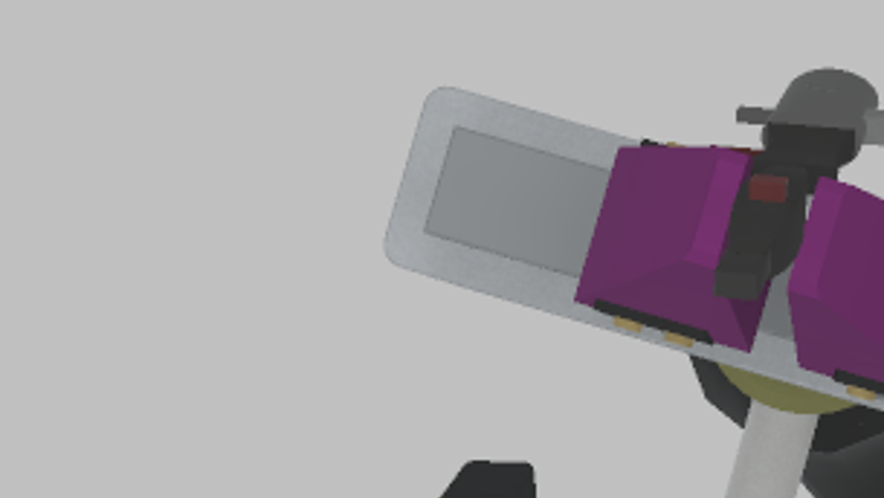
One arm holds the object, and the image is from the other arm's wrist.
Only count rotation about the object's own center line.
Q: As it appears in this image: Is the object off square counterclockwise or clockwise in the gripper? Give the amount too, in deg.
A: 12 deg counterclockwise
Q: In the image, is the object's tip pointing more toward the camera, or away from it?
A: Toward
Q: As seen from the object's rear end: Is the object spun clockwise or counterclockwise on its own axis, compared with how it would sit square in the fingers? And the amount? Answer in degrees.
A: 12 deg clockwise
